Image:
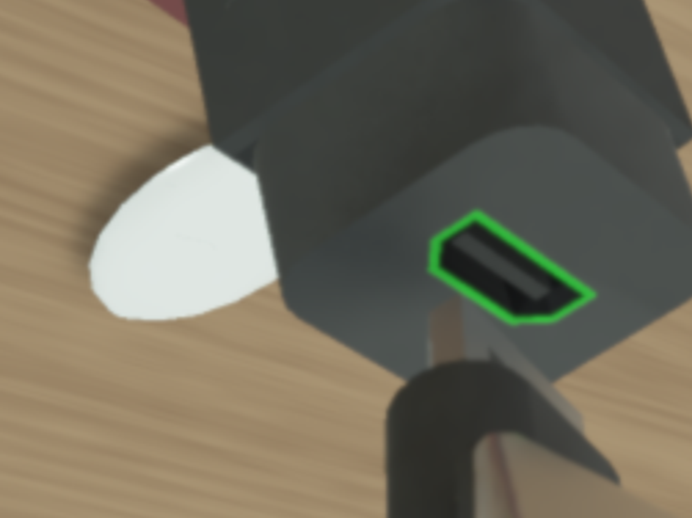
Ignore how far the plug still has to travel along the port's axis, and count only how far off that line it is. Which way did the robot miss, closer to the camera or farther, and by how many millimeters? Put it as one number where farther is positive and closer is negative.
-4.6 mm
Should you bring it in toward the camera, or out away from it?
Out away from it
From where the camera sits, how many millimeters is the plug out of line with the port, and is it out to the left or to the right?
2.4 mm, to the left
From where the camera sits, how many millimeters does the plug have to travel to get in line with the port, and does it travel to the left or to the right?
2.4 mm, to the right
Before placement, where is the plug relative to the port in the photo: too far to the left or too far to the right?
It's too far to the left.
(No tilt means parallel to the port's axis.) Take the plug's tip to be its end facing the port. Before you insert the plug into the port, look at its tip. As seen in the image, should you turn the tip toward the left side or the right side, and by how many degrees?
The left side, 6.6 degrees
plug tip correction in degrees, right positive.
-6.6
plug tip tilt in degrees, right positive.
6.6
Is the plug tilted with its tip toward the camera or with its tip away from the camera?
It's tilted 17.9° with its tip away from the camera.
